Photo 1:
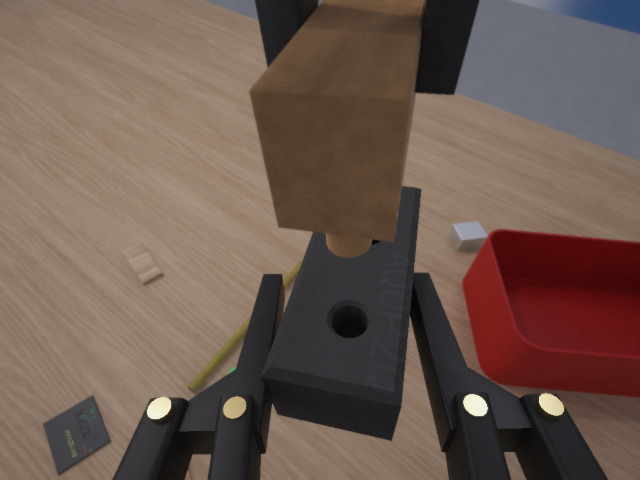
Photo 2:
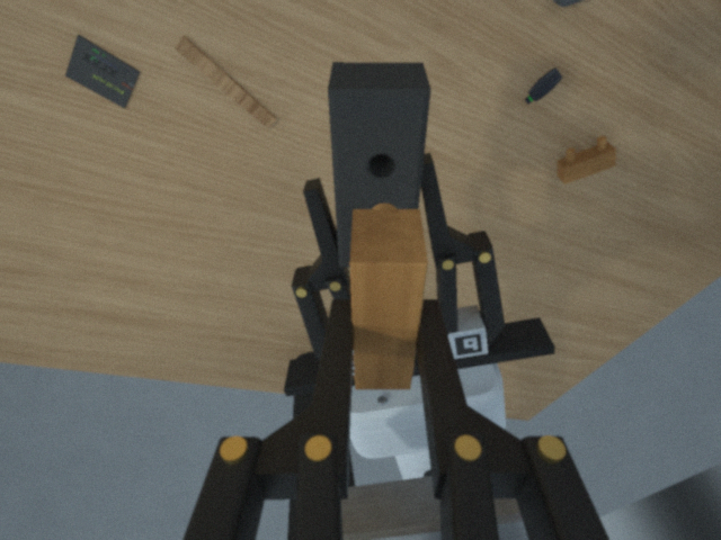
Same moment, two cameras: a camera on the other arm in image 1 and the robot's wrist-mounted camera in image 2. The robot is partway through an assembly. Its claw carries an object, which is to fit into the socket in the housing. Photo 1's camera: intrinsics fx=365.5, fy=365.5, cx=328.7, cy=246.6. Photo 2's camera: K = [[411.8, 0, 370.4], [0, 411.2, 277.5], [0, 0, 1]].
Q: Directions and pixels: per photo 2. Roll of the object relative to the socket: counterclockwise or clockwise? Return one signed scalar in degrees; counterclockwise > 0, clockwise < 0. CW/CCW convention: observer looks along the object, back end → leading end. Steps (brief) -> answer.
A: Across its leading end, its midline runs from (370, 253) to (395, 253)
Matched to the socket, that would run from (370, 253) to (395, 253)
So it's rolled about 0°
Answer: 0
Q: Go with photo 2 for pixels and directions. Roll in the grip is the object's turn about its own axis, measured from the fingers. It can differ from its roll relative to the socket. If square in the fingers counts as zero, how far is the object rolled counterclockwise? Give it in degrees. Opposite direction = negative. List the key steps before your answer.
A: Across its leading end, its midline runs from (370, 253) to (395, 253)
Square in the fingers, that would run from (370, 253) to (395, 253)
So it's rolled about 0°
Answer: 0
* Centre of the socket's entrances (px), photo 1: (360, 270)
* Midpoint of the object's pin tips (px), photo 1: (362, 192)
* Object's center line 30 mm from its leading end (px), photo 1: (365, 34)
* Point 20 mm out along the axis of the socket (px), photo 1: (361, 214)
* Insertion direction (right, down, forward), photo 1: [0.04, 0.68, 0.74]
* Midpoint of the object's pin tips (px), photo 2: (382, 253)
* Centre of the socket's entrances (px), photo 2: (381, 205)
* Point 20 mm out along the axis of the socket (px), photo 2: (382, 240)
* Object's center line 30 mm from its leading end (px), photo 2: (385, 329)
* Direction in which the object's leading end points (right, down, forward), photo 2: [0.00, -0.69, 0.72]
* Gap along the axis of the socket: 26.3 mm
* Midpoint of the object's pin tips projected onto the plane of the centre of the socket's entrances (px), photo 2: (381, 205)
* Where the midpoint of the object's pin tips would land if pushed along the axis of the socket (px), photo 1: (360, 270)
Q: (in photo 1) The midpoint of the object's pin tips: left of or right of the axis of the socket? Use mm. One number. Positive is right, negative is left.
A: 0.0
